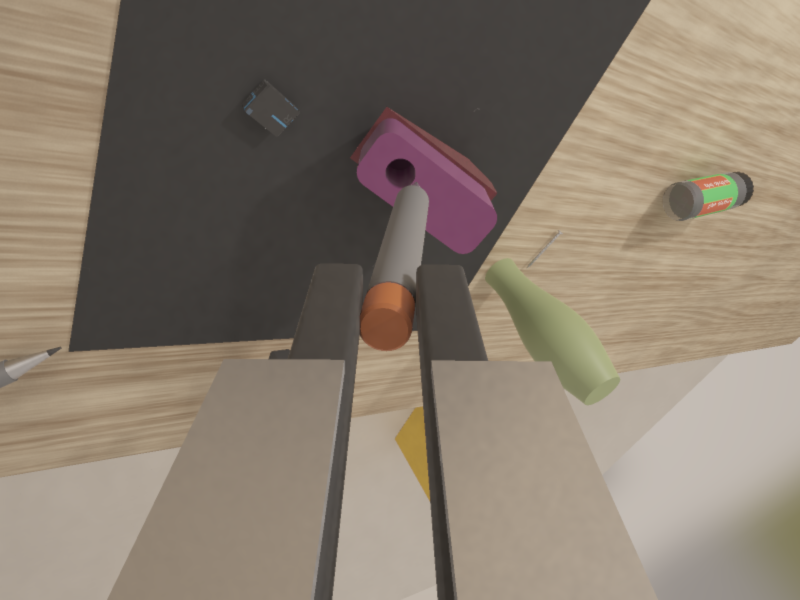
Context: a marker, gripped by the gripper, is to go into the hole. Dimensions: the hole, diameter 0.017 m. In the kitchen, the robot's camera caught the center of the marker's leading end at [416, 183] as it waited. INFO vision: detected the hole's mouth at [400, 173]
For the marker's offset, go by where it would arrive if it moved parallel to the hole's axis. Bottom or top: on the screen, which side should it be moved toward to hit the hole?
bottom
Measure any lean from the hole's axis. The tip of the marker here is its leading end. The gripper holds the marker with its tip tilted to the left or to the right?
The tip is tilted to the right.
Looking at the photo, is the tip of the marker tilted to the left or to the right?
To the right.
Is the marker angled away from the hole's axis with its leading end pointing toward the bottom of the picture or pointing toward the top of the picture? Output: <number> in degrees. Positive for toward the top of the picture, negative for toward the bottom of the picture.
-1
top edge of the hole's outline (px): [400, 158]
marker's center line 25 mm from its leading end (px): [413, 198]
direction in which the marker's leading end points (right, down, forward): [0.09, -0.44, 0.89]
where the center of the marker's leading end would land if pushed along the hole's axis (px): [413, 158]
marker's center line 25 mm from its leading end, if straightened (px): [418, 199]
